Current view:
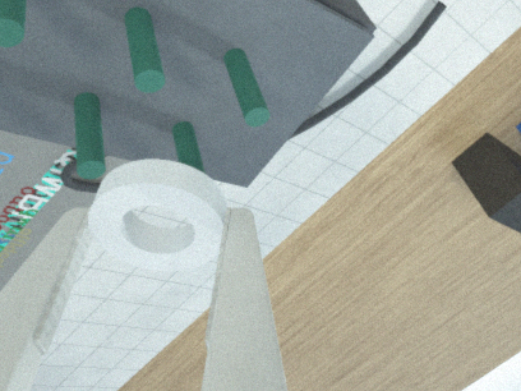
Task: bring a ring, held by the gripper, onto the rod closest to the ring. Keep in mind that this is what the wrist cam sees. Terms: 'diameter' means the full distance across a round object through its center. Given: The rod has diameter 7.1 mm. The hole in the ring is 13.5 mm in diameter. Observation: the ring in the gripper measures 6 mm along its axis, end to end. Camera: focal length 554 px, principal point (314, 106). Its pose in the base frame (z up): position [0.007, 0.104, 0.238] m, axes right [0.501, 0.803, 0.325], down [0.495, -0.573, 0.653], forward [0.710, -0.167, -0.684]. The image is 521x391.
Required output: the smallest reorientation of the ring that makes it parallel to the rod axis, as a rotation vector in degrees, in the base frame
[-13, 15, 0]
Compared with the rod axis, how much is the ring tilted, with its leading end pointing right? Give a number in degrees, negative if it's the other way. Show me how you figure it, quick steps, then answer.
Leading end at (164, 204)
10 mm back along its center line: (152, 248)
If it were straight, that would be at (172, 248)
The difference has a component of 19.5 px left
At about 5.95 px/mm, that's 19.5 / 5.95 = 3.3 mm
Its rear end leans asin(3.3 / 10) = 19° that way, so its leading end points right
Answer: 19
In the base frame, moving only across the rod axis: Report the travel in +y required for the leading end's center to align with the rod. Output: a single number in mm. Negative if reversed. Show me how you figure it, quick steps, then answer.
Move right ≈ 1.7 mm, along [0.58, 0.81, 0.00]
Move away from the camera ≈ 1.0 mm, along [0.81, -0.58, 0.00]
y: 1.7 × 0.81 + 1.0 × -0.58 = 0.8 mm
Answer: 0.8
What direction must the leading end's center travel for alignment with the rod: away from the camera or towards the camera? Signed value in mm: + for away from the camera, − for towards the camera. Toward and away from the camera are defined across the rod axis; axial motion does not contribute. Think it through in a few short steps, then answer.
Leading end at (164, 204), rod at (150, 81)
Gap along the axis ≈ 38.3 mm
Pushed straight on, it lands at (142, 79)
Its miss has a component of 3.1 px towards the camera
Scale that way ≈ 3.28 px/mm
Offset = 3.1 / 3.28 = 0.9 mm
Answer: 0.9
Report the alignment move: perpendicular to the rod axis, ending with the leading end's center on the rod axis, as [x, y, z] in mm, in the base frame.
[1.7, 0.8, 0.0]
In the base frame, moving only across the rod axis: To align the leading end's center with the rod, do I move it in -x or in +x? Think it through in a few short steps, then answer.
Move right ≈ 1.7 mm, along [0.58, 0.81, 0.00]
Move away from the camera ≈ 1.0 mm, along [0.81, -0.58, 0.00]
x: 1.7 × 0.58 + 1.0 × 0.81 = 1.8 mm
Answer: +x
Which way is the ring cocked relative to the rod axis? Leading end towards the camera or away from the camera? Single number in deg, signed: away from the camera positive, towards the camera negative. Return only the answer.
5
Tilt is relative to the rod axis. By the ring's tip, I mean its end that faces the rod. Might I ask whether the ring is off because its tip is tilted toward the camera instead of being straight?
No
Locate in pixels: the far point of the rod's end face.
(152, 92)
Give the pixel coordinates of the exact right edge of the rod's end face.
(165, 79)
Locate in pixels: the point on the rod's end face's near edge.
(148, 70)
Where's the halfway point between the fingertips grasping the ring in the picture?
(162, 214)
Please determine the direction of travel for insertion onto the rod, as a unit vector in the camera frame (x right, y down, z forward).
[-0.32, -0.65, 0.68]
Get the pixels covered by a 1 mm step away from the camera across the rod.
3.3
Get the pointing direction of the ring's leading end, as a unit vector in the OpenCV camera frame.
[0.00, -0.62, 0.79]
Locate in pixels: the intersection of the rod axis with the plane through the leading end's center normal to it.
(174, 206)
